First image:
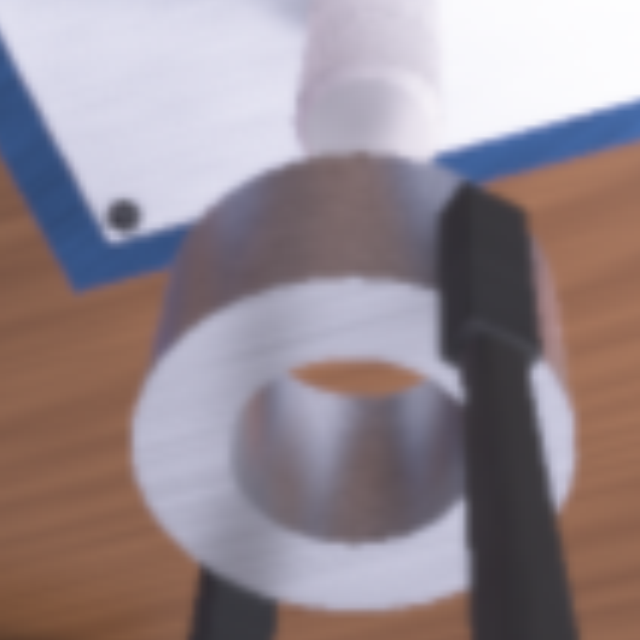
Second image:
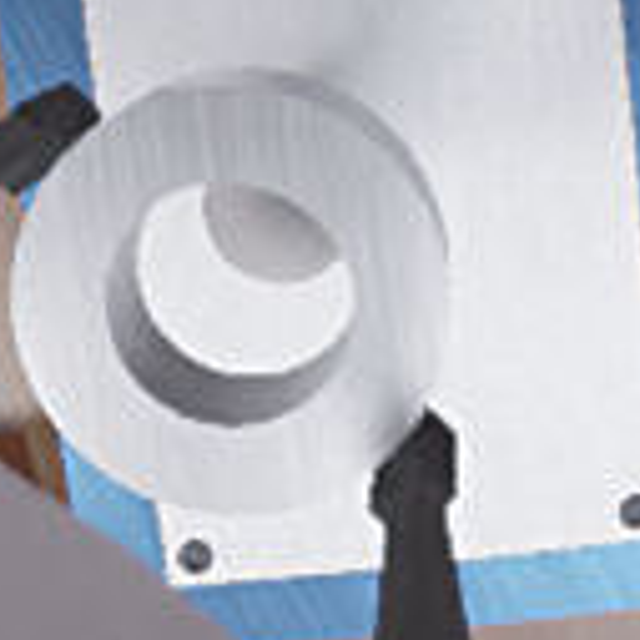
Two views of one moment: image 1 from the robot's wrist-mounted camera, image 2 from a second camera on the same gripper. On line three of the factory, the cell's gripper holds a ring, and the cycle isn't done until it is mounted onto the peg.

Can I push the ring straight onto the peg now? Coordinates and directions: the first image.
Yes. It's lined up and straight, so push it straight on.
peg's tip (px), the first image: (369, 131)
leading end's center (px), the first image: (360, 312)
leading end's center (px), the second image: (249, 265)
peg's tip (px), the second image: (279, 209)
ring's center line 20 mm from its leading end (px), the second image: (229, 304)
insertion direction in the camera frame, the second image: [0.00, -0.12, 0.99]
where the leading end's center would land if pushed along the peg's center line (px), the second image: (279, 210)
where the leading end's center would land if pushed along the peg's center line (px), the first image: (370, 131)
